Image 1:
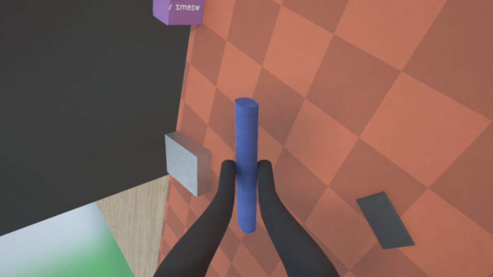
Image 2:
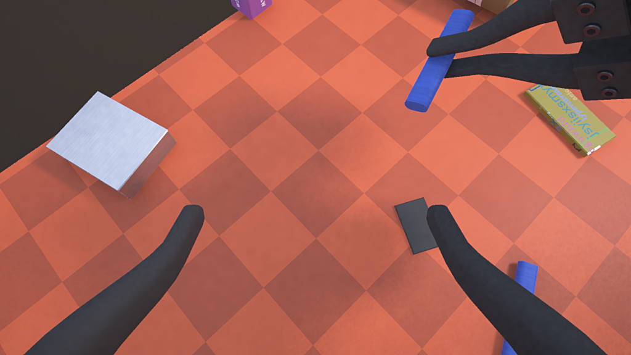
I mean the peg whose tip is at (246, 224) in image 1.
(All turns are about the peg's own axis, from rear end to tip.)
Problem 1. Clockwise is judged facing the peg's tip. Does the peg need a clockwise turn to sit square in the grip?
No
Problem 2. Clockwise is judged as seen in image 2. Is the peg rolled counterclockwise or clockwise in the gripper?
Clockwise
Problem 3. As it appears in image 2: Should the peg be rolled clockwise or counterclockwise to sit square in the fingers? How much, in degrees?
Counterclockwise, 24°
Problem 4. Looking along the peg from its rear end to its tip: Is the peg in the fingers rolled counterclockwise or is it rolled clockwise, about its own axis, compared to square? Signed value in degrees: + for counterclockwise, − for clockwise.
24
